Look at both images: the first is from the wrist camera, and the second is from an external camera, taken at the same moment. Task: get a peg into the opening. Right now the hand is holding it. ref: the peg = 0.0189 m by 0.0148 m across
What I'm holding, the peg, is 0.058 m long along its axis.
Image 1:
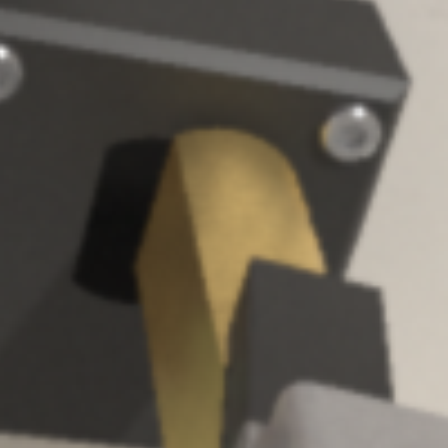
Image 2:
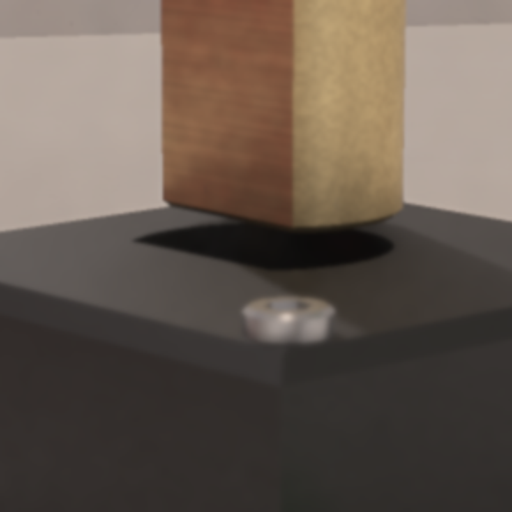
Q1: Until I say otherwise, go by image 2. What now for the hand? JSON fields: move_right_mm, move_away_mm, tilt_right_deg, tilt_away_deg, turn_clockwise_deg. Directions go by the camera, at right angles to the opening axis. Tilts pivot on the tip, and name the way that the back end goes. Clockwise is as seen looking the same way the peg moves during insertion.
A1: {"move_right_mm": -1.5, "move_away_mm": -6.3, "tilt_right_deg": 0, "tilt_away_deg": 0, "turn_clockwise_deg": -1}
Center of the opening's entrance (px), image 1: (145, 223)
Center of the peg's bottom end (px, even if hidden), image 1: (206, 207)
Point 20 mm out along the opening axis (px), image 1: (165, 341)
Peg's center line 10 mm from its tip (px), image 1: (219, 263)
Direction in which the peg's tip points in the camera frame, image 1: [-0.15, -0.46, 0.88]
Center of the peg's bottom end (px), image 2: (279, 212)
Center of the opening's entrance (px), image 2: (260, 245)
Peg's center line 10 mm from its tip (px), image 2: (280, 81)
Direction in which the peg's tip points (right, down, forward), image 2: [0.01, 0.96, 0.26]
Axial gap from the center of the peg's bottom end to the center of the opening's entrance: 1.5 mm
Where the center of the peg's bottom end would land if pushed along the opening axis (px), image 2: (279, 230)
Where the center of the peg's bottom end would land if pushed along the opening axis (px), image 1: (205, 199)
